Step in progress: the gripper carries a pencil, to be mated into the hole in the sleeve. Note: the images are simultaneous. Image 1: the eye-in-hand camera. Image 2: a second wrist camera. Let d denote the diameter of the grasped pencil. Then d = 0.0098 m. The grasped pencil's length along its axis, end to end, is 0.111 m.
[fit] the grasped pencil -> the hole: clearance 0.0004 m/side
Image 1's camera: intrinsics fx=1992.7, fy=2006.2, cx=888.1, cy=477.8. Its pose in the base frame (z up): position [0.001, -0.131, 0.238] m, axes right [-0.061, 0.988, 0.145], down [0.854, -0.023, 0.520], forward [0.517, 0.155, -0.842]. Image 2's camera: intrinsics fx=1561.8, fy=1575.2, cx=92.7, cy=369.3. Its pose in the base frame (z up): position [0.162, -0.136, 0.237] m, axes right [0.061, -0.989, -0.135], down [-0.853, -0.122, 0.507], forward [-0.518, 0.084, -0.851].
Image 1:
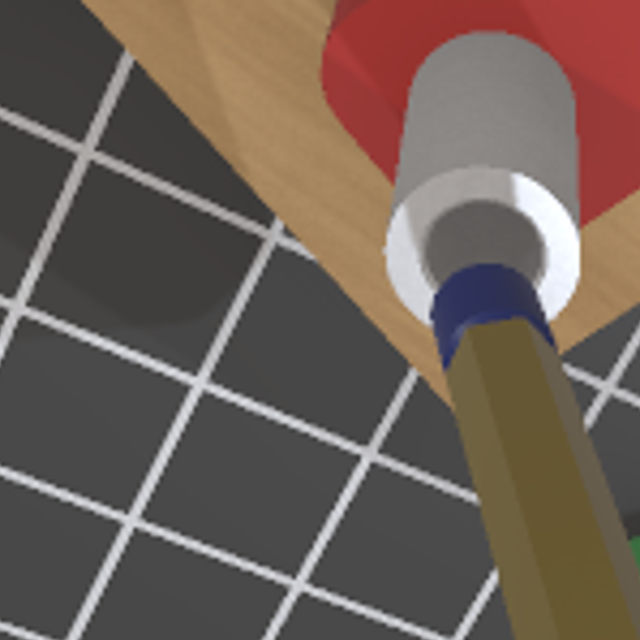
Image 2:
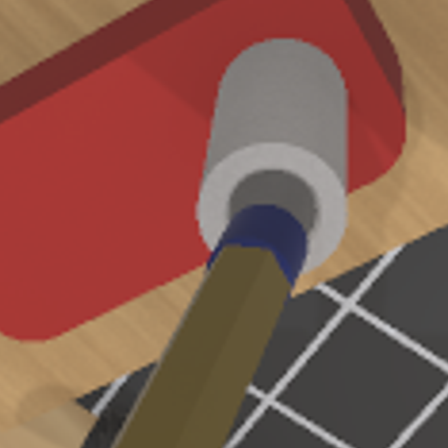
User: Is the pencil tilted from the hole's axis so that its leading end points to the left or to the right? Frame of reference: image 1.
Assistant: left
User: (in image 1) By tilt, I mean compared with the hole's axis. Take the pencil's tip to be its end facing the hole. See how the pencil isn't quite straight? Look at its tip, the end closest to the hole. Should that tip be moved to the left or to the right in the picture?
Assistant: Right
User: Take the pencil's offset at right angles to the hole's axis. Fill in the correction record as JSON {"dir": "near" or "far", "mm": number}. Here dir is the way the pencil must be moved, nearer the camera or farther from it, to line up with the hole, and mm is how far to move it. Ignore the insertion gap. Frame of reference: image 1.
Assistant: {"dir": "near", "mm": 1}
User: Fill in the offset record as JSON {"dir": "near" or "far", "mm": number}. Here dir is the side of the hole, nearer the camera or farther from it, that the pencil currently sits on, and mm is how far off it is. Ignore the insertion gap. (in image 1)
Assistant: {"dir": "far", "mm": 1}
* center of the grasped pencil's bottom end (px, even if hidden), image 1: (484, 308)
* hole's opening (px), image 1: (483, 257)
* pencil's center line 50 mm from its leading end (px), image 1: (586, 627)
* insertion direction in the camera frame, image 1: [-0.14, -0.52, 0.84]
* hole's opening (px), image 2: (271, 213)
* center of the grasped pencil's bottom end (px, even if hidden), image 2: (267, 240)
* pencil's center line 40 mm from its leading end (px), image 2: (180, 418)
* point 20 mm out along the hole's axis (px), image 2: (265, 291)
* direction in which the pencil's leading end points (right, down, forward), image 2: [0.29, -0.48, 0.83]
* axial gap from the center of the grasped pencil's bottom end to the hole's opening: 9 mm
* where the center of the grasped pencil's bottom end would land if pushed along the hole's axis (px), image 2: (270, 206)
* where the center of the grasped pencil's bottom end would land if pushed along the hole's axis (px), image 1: (487, 264)
